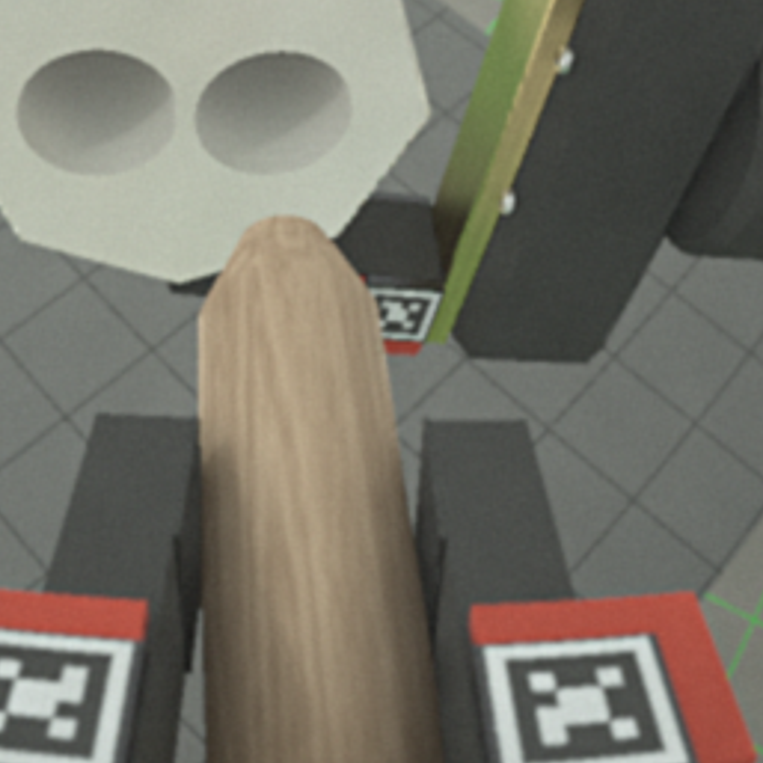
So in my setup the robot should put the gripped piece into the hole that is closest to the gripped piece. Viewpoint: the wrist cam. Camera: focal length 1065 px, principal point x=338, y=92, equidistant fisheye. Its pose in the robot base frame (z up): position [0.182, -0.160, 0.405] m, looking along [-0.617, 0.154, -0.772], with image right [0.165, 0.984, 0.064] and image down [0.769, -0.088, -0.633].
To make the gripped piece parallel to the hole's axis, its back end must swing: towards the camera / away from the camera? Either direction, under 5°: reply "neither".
neither
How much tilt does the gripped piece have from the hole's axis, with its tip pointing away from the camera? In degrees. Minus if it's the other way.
3
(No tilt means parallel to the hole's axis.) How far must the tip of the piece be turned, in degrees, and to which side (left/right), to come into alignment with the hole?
5 degrees, left
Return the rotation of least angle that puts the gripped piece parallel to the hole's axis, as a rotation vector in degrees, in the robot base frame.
[-1, 2, 5]
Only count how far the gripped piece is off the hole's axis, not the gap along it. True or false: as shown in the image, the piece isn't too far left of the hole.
False
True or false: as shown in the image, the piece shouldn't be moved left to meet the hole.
True
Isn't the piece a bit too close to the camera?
No
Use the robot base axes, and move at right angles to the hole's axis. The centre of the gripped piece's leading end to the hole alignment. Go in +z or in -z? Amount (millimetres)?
+z, 6.1 mm
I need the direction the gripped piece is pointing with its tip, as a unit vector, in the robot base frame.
[-0.97, 0.09, -0.24]
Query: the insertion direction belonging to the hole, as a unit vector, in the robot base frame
[-0.98, 0.00, -0.21]
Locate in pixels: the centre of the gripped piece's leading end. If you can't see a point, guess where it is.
x=283, y=248
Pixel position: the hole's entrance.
x=274, y=115
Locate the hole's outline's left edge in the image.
x=195, y=131
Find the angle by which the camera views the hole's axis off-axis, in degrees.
40°
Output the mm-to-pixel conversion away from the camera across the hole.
4.5
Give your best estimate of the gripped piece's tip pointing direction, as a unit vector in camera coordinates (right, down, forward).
[-0.09, -0.60, 0.80]
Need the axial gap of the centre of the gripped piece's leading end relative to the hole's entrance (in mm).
24.4 mm
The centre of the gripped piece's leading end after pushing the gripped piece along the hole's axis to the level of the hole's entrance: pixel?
x=263, y=144
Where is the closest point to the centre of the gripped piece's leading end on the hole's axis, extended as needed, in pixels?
x=295, y=218
